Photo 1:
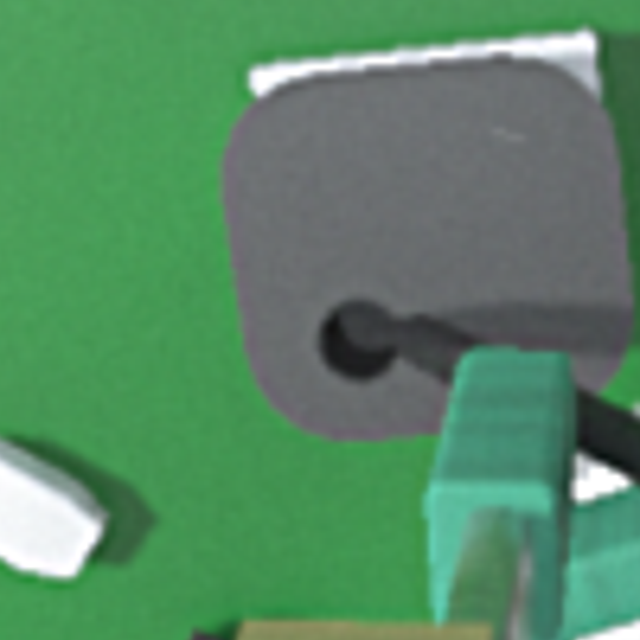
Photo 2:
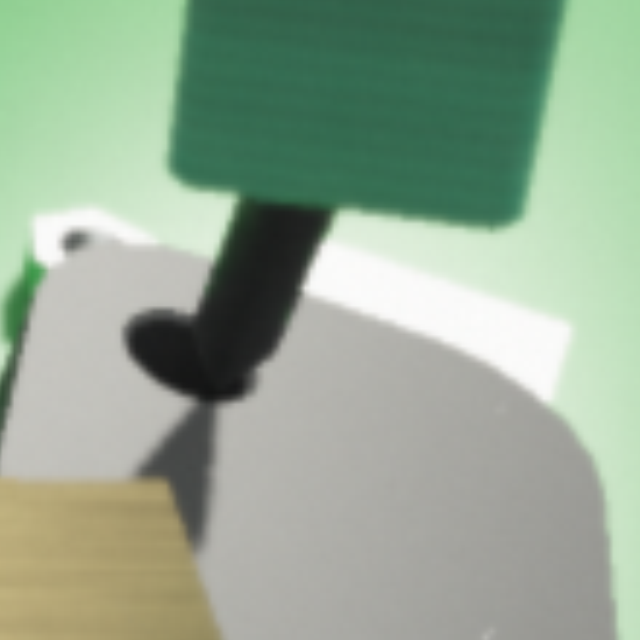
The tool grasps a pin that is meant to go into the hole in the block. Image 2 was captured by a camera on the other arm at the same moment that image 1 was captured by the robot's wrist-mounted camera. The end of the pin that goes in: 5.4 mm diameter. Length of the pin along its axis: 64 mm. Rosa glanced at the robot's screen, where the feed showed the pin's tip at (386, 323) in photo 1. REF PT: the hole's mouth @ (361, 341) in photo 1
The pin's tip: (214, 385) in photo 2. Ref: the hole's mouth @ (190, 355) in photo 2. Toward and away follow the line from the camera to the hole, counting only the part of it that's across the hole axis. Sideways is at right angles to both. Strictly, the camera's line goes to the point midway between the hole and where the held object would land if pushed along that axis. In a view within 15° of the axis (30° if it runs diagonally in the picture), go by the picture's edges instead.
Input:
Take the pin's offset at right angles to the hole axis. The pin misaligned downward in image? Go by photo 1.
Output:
No
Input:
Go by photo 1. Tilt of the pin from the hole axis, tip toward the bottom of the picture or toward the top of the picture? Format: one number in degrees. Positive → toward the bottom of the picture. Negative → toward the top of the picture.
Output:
-5
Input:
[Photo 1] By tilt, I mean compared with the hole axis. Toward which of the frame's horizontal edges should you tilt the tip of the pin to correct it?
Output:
Toward the bottom edge
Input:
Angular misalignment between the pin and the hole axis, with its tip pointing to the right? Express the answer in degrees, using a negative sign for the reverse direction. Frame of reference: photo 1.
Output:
-27
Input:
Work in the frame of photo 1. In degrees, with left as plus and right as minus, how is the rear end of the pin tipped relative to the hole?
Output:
-27°
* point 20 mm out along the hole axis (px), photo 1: (346, 372)
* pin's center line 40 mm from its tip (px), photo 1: (578, 420)
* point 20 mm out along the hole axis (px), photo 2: (316, 111)
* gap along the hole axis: 0.3 mm
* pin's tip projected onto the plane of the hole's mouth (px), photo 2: (212, 389)
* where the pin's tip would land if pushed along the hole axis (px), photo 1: (386, 322)
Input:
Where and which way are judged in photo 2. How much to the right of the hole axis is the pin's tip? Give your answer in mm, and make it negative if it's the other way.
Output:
2.2
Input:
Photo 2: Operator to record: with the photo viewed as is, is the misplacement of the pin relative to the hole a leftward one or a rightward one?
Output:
Rightward
